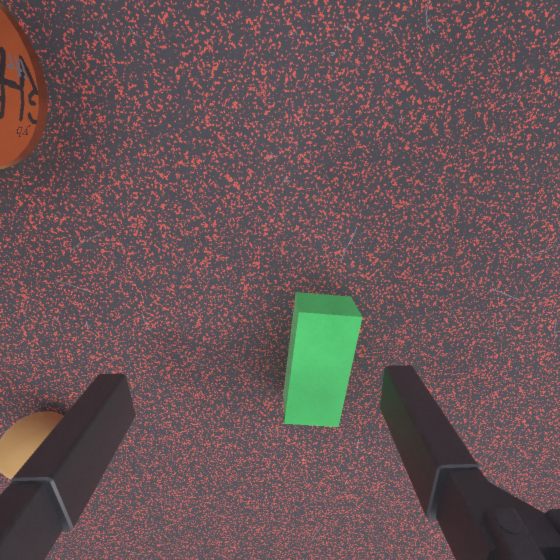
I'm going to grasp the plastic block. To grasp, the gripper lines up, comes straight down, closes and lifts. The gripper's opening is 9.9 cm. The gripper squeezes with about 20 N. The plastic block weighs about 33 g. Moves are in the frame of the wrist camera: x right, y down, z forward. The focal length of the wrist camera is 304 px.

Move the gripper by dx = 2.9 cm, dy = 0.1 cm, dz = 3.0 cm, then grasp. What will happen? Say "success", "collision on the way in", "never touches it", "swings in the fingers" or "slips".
success

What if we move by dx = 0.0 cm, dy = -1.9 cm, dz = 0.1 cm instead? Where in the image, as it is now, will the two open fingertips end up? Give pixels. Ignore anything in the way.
(133, 347) and (380, 340)

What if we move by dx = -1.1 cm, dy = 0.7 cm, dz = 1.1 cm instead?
(118, 400) and (347, 394)

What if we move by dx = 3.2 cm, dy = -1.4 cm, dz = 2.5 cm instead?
(225, 346) and (431, 340)
